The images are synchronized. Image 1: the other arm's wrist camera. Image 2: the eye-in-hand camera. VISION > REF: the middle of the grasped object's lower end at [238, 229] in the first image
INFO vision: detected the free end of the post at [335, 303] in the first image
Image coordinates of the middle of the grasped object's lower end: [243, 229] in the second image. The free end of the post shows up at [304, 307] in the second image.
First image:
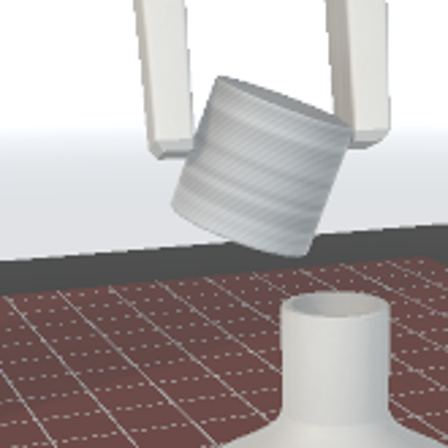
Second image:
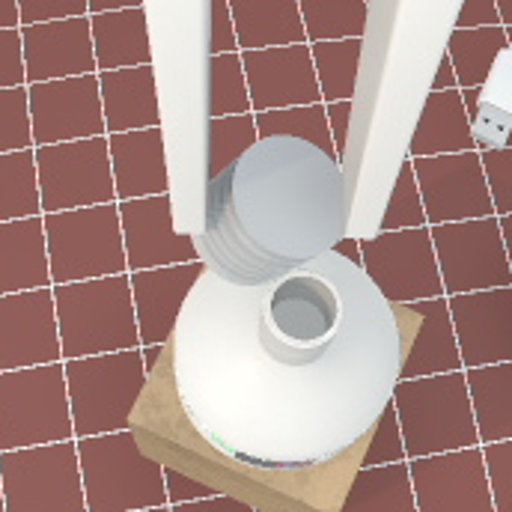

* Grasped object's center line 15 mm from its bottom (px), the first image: [274, 131]
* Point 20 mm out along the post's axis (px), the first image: [335, 161]
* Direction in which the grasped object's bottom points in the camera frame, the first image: [-0.35, 0.92, 0.16]
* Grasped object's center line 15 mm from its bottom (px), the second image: [280, 204]
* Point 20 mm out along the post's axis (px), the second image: [318, 274]
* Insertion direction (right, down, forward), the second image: [-0.07, 0.20, 0.98]
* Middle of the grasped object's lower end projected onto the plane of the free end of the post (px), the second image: [241, 246]
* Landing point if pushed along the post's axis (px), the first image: [239, 288]

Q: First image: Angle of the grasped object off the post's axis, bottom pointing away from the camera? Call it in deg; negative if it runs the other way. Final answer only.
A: -1

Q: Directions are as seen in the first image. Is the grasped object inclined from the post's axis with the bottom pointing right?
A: No

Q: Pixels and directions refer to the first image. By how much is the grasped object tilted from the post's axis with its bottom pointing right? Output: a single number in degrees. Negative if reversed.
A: -21

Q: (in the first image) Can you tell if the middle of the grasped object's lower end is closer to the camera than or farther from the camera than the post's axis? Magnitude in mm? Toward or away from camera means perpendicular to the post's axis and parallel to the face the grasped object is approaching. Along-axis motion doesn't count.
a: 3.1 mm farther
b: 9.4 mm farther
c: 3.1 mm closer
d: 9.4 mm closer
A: b

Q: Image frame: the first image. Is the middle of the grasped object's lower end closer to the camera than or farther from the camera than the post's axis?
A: Farther
